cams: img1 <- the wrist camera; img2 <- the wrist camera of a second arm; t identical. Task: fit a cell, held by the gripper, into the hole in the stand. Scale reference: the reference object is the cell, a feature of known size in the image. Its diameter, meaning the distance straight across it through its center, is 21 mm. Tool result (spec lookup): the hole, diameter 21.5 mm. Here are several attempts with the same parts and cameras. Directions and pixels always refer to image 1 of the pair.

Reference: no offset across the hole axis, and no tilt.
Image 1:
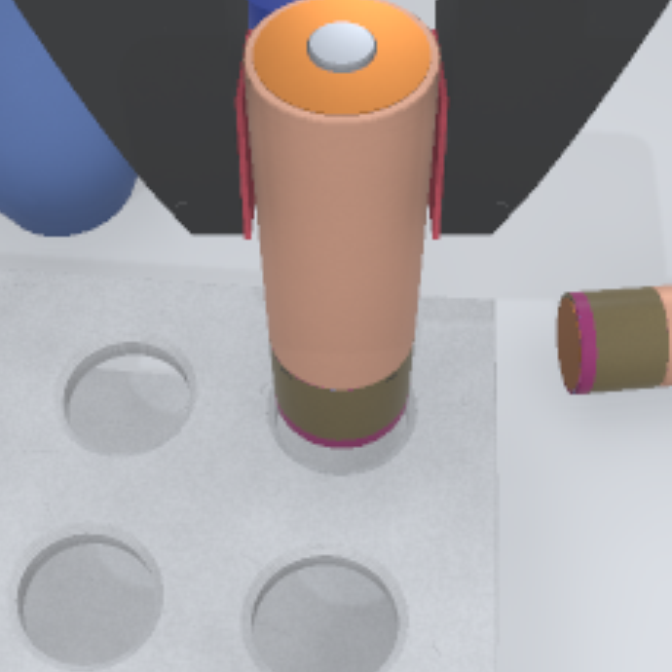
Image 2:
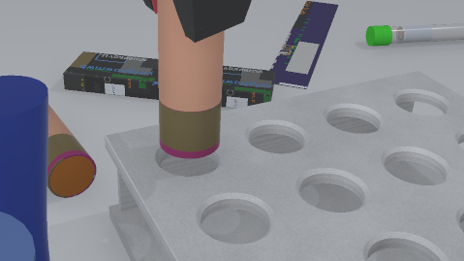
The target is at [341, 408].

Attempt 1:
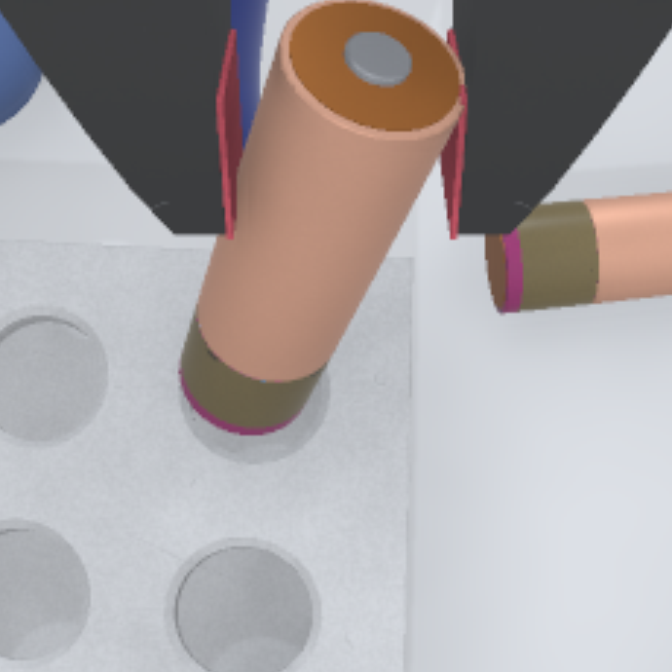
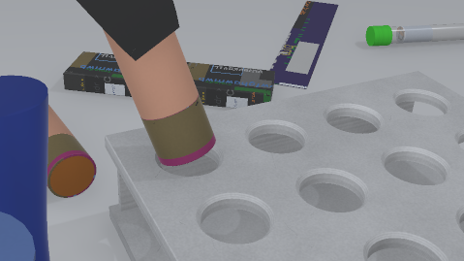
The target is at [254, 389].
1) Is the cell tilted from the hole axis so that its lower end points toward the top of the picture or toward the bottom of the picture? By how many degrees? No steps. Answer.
16° down
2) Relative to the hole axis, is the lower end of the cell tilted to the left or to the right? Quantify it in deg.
14° left
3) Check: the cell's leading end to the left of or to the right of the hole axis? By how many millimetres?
1.3 mm left
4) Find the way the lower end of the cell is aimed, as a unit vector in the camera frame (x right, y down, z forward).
[-0.27, 0.62, 0.73]
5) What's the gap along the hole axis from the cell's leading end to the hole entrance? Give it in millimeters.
3.8 mm

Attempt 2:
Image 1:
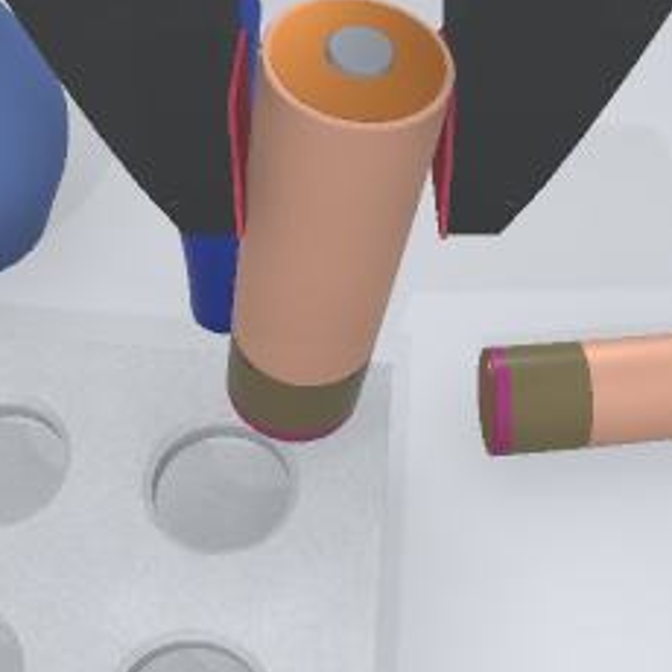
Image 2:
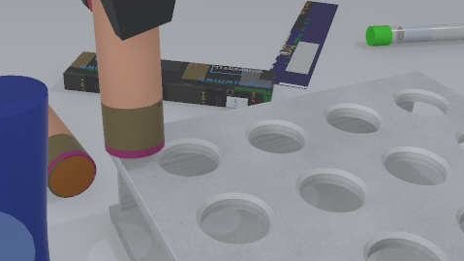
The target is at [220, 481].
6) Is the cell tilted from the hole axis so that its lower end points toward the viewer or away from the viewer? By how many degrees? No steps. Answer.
2° away
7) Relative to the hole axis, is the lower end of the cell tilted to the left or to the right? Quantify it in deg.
7° left
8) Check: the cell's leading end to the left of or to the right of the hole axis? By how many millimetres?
13.3 mm right
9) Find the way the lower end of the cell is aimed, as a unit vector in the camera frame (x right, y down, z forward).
[-0.14, 0.65, 0.75]
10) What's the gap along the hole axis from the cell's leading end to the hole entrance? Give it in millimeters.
2.7 mm
